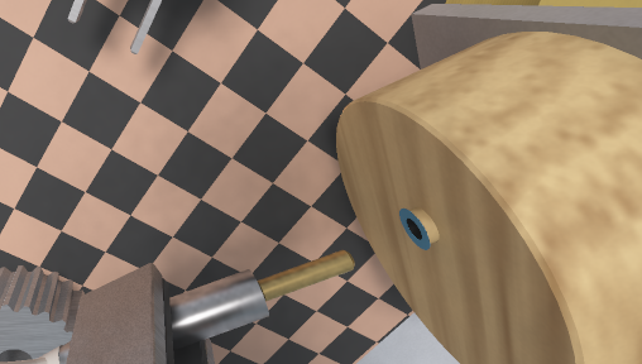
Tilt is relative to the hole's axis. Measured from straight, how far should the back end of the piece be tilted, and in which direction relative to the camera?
8°, away from the camera

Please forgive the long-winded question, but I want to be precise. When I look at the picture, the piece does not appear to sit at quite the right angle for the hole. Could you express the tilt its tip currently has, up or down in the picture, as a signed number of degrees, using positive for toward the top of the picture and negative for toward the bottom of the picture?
-2°

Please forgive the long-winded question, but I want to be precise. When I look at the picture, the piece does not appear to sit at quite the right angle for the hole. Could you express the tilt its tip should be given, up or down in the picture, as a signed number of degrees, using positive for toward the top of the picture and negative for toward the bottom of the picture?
+2°

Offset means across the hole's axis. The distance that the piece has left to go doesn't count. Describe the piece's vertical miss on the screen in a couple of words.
Too far down
